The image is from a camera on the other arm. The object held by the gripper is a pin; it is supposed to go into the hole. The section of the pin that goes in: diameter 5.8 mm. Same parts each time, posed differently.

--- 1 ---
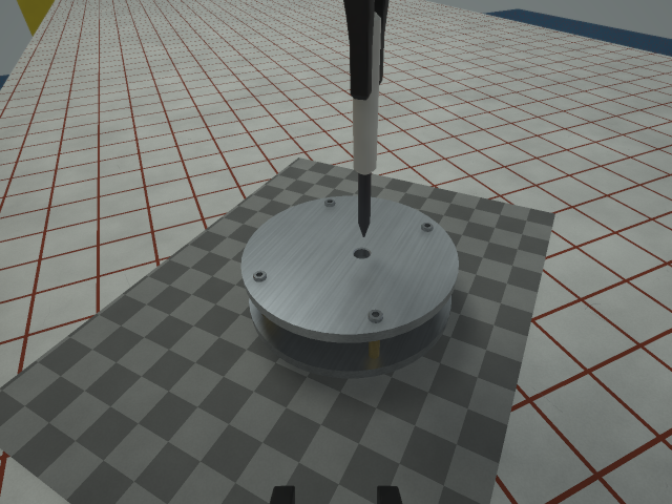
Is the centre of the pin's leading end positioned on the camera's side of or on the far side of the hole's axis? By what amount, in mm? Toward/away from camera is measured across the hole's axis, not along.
1.0 mm to the camera's side
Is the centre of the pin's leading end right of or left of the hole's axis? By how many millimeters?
0.9 mm right
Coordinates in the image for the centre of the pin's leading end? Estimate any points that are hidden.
(363, 237)
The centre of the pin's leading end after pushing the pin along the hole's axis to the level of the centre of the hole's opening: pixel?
(363, 254)
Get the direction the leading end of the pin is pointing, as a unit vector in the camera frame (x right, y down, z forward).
[0.03, 0.78, 0.62]

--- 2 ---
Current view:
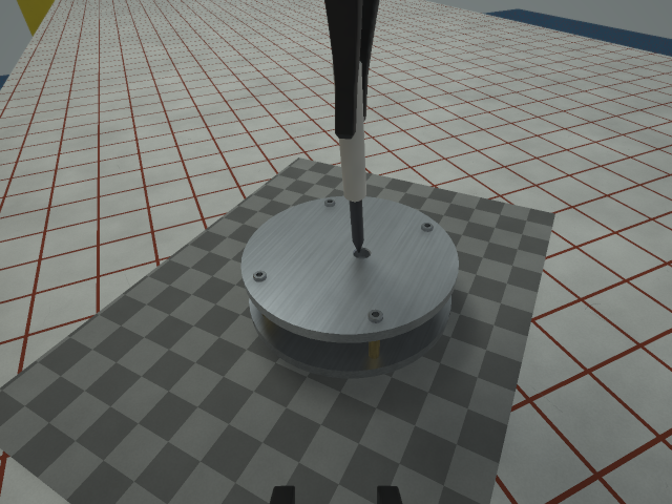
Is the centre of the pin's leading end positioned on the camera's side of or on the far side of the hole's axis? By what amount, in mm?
0.3 mm to the far side
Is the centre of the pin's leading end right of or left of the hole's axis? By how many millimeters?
1.5 mm left
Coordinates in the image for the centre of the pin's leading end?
(358, 252)
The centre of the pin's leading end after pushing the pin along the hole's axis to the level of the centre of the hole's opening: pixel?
(358, 252)
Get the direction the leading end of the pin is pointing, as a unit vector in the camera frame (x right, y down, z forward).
[0.08, 0.69, 0.72]

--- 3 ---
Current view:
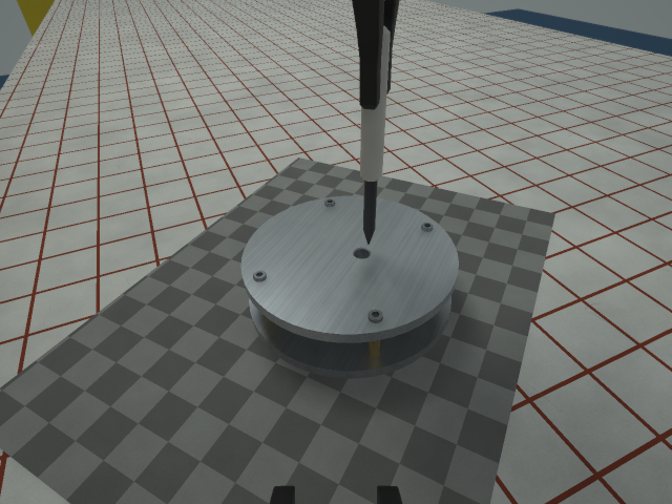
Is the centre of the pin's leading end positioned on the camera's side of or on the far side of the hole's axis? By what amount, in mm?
0.4 mm to the far side
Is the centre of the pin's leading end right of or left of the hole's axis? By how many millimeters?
3.2 mm right
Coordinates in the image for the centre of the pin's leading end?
(368, 243)
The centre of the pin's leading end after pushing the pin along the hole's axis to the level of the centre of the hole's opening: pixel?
(368, 252)
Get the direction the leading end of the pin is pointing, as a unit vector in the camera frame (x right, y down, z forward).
[0.01, 0.81, 0.59]

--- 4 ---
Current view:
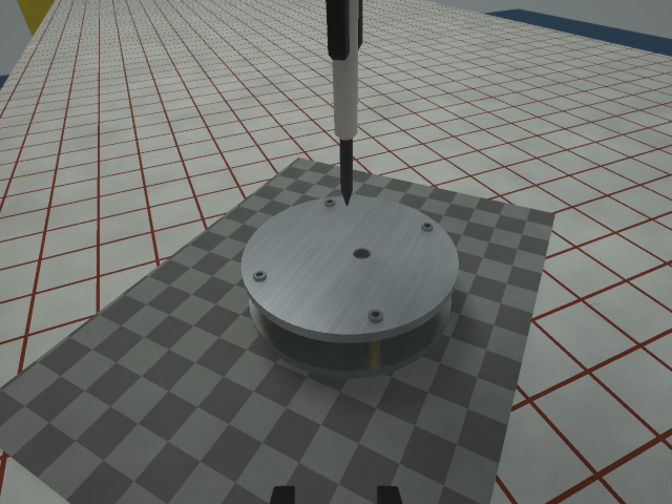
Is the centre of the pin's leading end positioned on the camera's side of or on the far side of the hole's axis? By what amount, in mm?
9.2 mm to the far side
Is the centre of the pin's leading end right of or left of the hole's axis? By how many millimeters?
7.3 mm left
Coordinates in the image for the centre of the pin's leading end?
(346, 205)
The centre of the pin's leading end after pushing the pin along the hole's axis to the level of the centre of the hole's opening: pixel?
(347, 242)
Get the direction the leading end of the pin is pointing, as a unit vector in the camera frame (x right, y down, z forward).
[0.03, 0.77, 0.64]

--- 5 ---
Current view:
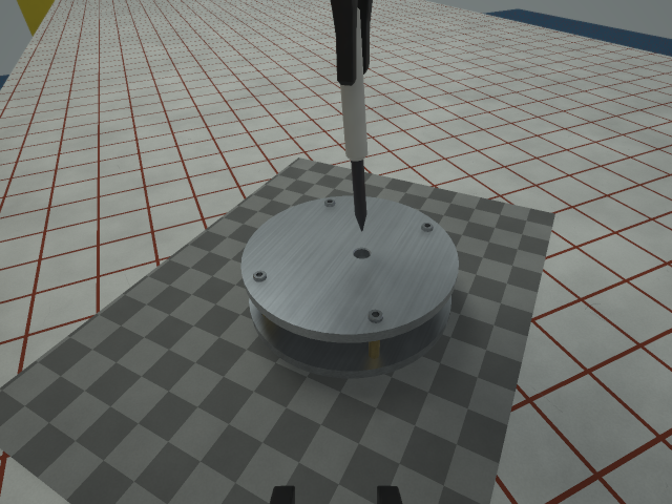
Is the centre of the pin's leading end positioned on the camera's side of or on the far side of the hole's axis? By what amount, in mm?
2.2 mm to the far side
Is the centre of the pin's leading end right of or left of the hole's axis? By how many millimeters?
0.1 mm left
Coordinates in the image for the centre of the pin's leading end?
(362, 230)
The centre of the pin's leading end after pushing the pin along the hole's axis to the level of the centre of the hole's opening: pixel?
(361, 250)
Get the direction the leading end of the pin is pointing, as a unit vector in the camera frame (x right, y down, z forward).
[0.09, 0.89, 0.44]

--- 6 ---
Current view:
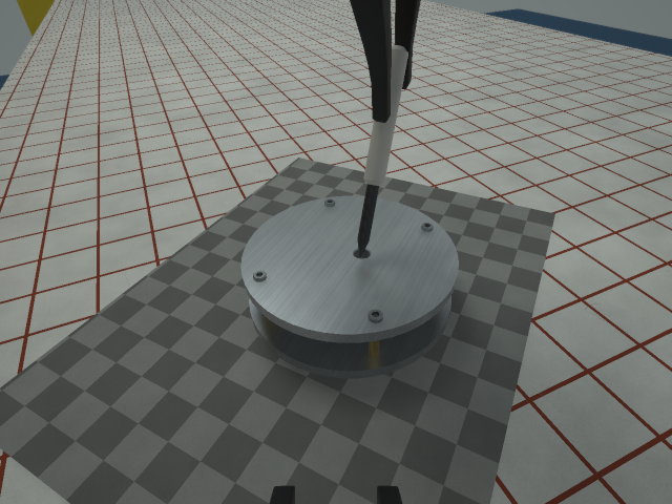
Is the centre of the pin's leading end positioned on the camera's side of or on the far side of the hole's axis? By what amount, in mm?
6.8 mm to the camera's side
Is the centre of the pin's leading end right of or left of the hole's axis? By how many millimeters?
0.9 mm left
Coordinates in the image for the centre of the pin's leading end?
(360, 257)
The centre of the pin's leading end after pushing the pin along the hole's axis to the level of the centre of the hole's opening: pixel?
(360, 261)
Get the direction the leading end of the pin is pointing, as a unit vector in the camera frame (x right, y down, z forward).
[-0.16, 0.96, 0.21]

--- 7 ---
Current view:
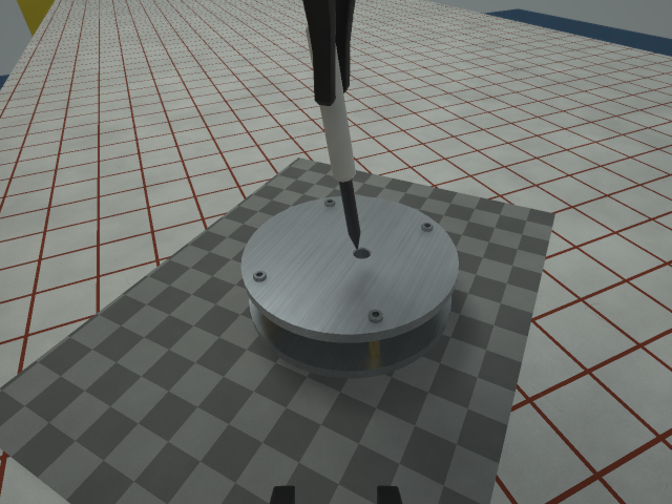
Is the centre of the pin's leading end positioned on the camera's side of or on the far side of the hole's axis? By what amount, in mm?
9.1 mm to the camera's side
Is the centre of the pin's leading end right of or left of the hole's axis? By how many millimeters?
2.3 mm left
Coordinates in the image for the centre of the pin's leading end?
(357, 248)
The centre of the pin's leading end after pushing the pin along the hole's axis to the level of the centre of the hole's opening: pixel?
(357, 264)
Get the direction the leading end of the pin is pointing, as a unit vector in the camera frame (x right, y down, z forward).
[0.17, 0.84, 0.51]
